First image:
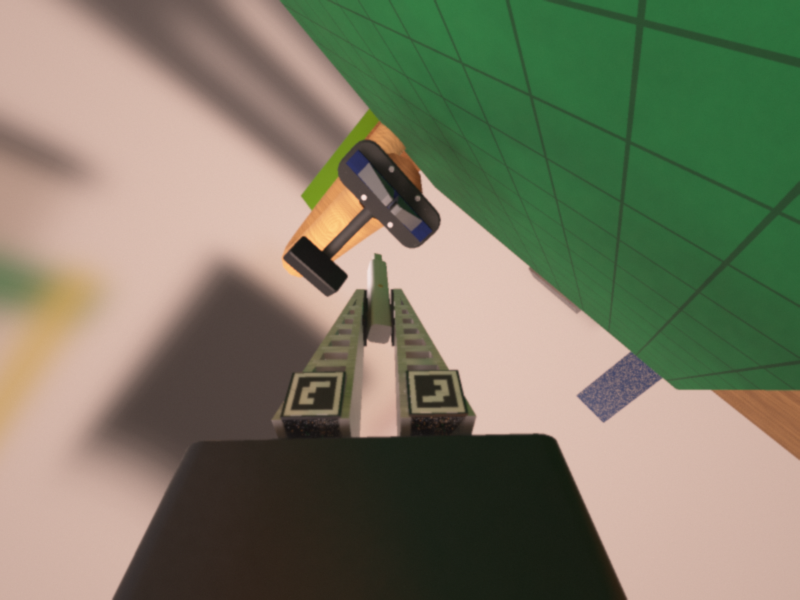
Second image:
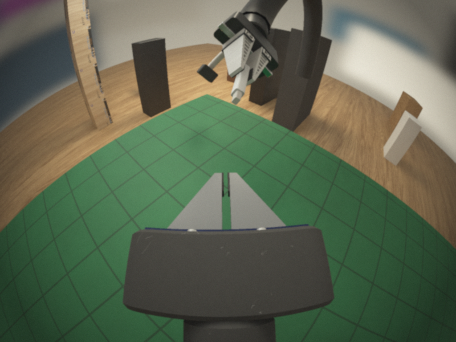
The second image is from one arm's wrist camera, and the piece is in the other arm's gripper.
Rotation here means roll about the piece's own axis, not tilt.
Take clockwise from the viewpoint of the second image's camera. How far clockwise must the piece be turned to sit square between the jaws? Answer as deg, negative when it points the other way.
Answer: 15
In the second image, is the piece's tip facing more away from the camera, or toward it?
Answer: toward
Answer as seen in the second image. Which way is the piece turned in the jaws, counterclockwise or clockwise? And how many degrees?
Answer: counterclockwise, 15 deg
